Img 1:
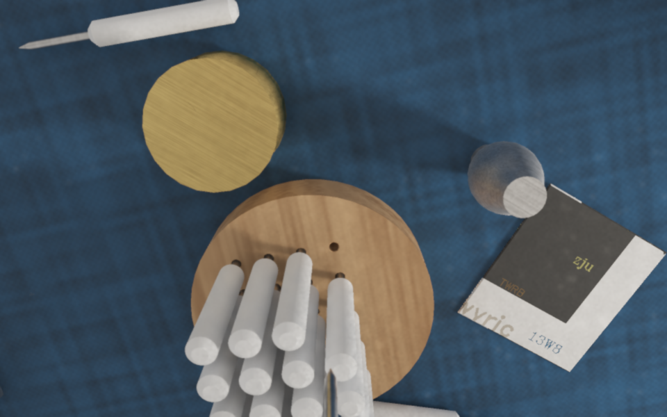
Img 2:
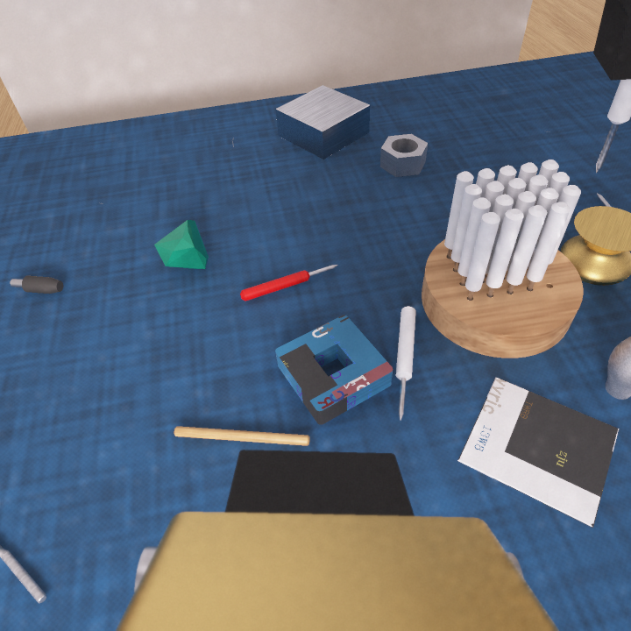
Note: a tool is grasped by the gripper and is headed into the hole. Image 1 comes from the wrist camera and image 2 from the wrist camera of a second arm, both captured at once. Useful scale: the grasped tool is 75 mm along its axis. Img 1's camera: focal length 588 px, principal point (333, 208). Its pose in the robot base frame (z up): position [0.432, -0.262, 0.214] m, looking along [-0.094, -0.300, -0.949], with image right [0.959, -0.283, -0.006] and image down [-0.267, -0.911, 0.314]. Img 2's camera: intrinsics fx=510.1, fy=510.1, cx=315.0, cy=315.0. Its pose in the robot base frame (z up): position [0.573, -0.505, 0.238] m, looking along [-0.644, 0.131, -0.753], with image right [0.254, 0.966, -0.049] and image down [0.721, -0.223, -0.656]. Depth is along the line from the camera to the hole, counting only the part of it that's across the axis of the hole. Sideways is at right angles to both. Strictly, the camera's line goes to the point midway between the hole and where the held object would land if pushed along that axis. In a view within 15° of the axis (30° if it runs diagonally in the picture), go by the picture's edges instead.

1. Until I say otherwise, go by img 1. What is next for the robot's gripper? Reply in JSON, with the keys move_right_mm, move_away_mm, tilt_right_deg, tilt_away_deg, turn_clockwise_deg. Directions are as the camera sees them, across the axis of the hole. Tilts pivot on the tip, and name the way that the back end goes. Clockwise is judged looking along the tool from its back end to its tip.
{"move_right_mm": 0.4, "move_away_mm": -0.2, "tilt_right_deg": -1, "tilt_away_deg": -2, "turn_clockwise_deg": 0}

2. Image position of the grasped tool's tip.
(330, 369)

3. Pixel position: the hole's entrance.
(333, 247)

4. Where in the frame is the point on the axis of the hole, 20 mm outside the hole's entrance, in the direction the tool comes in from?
(333, 271)

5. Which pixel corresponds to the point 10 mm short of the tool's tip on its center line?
(330, 397)

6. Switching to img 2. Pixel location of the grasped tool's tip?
(596, 172)

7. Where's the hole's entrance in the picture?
(549, 285)

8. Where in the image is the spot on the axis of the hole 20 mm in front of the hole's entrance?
(560, 259)

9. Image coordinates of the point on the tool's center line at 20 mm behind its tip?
(612, 132)

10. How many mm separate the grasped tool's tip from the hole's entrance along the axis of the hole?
73.3 mm

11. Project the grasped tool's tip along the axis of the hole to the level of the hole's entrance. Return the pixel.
(548, 285)

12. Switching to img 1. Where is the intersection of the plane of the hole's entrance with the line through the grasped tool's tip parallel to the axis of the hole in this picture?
(332, 247)

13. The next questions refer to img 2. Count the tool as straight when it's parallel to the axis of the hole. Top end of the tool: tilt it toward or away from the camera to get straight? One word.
away
